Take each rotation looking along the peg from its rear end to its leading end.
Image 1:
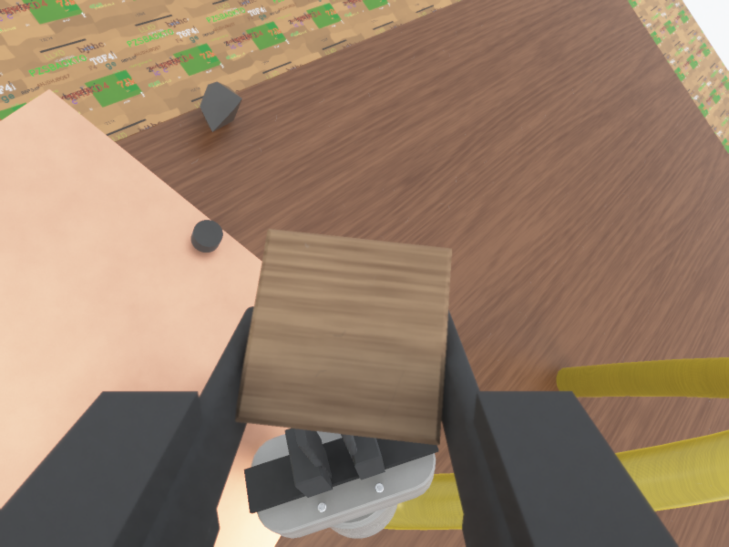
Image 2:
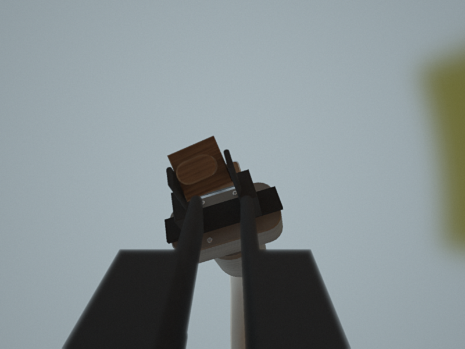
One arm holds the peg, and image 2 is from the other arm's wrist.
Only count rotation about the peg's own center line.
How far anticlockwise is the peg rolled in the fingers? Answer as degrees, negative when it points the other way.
-6
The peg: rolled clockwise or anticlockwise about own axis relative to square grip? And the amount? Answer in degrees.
6° clockwise
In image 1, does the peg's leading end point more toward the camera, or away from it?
away
